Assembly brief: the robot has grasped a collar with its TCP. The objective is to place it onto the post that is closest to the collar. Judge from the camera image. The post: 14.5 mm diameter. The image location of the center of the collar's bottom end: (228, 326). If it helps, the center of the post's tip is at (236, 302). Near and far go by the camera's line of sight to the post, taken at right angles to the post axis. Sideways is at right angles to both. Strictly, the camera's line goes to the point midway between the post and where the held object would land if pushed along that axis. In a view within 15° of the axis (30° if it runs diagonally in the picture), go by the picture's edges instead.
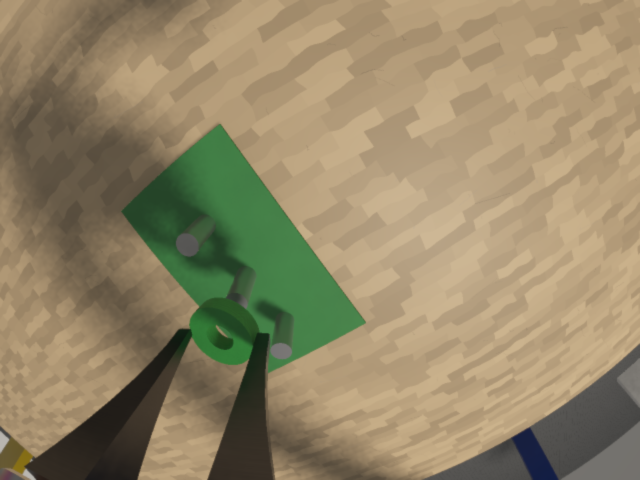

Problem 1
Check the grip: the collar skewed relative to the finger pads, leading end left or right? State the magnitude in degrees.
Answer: right, 12°
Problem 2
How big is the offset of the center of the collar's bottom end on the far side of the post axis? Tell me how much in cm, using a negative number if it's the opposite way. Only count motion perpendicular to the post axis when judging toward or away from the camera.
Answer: -0.07
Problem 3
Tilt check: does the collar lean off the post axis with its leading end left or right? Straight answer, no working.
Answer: right
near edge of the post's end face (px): (239, 293)
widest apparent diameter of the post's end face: 23 px
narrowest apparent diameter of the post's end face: 19 px
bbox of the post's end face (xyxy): [224, 292, 247, 312]
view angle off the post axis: 35°
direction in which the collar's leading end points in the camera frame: [0.20, -0.35, 0.92]
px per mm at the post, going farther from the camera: 1.3
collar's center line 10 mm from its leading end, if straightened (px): (224, 337)
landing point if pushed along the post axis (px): (237, 302)
